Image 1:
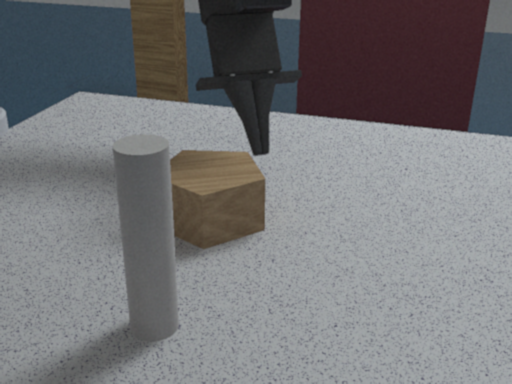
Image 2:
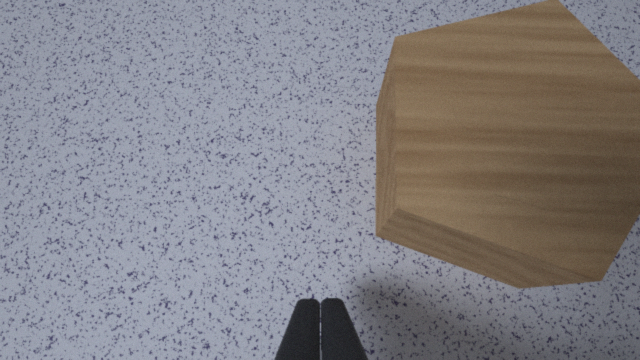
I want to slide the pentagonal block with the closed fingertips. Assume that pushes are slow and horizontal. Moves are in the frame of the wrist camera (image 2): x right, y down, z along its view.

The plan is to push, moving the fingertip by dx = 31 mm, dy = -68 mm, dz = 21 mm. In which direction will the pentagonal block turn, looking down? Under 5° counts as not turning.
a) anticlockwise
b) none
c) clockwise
c
